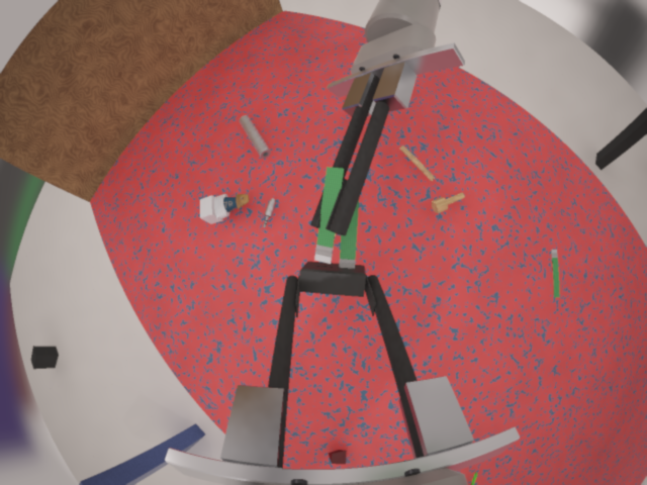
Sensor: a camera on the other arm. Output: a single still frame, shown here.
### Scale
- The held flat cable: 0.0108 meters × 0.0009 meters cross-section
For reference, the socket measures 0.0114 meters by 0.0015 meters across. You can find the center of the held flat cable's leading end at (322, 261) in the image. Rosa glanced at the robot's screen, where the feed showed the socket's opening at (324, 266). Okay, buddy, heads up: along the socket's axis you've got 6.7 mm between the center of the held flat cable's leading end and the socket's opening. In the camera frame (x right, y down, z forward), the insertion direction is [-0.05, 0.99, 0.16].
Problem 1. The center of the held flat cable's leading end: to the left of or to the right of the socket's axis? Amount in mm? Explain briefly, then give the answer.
Tip at (322, 261), socket at (324, 266)
Gap along the axis ≈ 6.7 mm
Pushed straight in, it lands at (322, 271)
Its miss has a component of 1.6 px to the left
Scale that way ≈ 1.51 px/mm
Offset = 1.6 / 1.51 = 1.1 mm
Answer: 1.1 mm left

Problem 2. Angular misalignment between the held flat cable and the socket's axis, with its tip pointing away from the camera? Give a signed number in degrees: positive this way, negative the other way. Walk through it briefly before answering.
If it were straight, the held flat cable would be seen about 77° from end-on
It's seen about 74° from end-on
Its back end leans 77 - 74 = 3° nearer to the camera, so its tip points further from the camera
Answer: +3

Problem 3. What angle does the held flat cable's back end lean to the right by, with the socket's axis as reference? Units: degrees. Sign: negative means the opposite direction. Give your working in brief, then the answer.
Tip at (322, 261)
50 mm back along its center line: (333, 181)
If it were straight, that would be at (326, 180)
The difference has a component of 7.1 px to the right
At about 1.66 px/mm, that's 7.1 / 1.66 = 4.3 mm
Its back end leans asin(4.3 / 50) = 5° that way, so its tip points to the left
Answer: +5

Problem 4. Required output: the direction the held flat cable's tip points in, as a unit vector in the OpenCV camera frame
[-0.13, 0.97, 0.21]

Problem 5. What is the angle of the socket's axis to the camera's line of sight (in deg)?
76

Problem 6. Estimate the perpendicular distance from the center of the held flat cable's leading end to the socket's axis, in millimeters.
15.0
